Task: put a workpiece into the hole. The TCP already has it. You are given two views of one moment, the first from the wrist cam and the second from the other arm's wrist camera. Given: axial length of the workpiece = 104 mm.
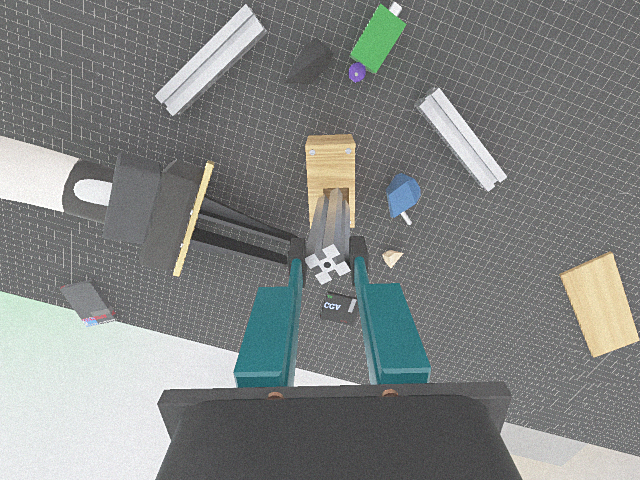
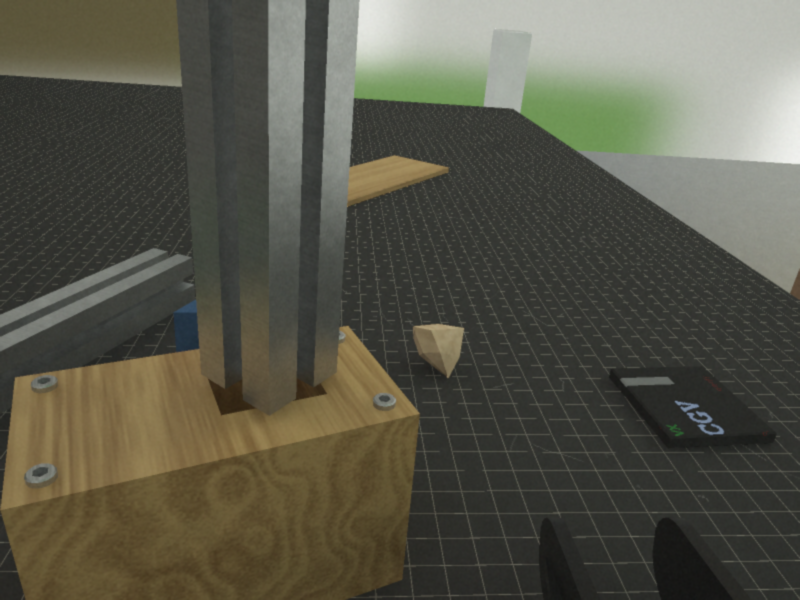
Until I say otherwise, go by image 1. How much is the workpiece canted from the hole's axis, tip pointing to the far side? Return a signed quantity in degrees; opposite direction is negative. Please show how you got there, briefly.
If it were straight, the workpiece would be seen about 20° from end-on
It's seen about 20° from end-on
Its tail end leans 20 - 20 = 0°
=> 0
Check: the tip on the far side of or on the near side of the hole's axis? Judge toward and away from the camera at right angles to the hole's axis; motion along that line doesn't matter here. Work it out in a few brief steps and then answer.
Image 1: tip at [333, 202], hole at [336, 200]
Image 2: tip at [270, 373], hole at [262, 376]
Let g be the gap along the axis, d the offset away from image 1's camera, and s the offset to the right in image 1
s ≈ -2.2 mm
In image 1 it looks 1.6 mm out along the axis: 0.33 g + 0.94 d + 0.01 s = 1.6
In image 2 it looks 0.6 mm out along the axis: 0.84 g + 0.15 d + 0.52 s = 0.6
Solving: g = 1.9 mm, d = 1.1 mm
=> far side
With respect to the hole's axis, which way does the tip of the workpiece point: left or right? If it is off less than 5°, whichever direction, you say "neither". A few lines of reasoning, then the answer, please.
Tip at [333, 202]
50 mm back along its center line: [331, 226]
If it were straight, that would be at [335, 226]
The difference has a component of 3.9 px left
At about 1.39 px/mm, that's 3.9 / 1.39 = 2.8 mm
Its tail end leans asin(2.8 / 50) = 3° that way, so its tip points right
=> neither
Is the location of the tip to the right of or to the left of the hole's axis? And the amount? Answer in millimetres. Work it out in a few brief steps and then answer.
Tip at [333, 202], hole at [336, 200]
Gap along the axis ≈ 1.9 mm
Pushed straight in, it lands at [333, 201]
Its miss has a component of 2.6 px left
Scale that way ≈ 1.16 px/mm
Offset = 2.6 / 1.16 = 2.2 mm
=> left, 2.2 mm
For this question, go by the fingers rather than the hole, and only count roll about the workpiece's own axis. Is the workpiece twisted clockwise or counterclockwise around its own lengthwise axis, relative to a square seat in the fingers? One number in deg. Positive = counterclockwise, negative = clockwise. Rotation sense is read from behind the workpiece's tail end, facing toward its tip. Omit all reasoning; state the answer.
29
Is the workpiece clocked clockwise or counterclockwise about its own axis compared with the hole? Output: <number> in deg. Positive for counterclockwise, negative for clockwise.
29
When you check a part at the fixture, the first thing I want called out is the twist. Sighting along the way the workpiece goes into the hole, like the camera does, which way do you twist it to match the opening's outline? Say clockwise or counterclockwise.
clockwise
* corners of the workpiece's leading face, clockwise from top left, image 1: [317, 198], [338, 187], [349, 206], [329, 217]
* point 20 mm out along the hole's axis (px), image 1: [336, 208]
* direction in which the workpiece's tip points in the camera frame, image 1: [0.07, -0.45, 0.89]
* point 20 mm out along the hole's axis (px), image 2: [259, 292]
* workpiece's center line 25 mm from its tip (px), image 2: [270, 267]
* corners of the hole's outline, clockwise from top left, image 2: [200, 360], [296, 344], [327, 394], [221, 415]
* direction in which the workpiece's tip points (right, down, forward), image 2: [-0.10, 0.87, 0.49]
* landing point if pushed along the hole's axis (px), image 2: [270, 380]
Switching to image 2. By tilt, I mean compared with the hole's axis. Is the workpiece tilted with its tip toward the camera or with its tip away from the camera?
It's tilted 3° with its tip away from the camera.
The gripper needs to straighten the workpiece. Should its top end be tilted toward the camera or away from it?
away
